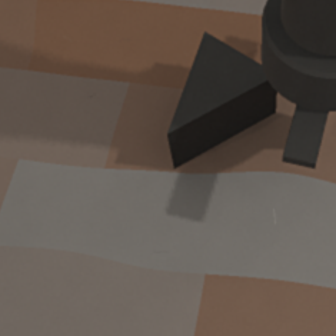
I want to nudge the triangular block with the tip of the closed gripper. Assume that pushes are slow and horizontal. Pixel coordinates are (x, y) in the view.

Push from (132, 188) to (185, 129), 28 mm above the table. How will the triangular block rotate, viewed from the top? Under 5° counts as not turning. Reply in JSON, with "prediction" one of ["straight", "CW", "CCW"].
{"prediction": "straight"}
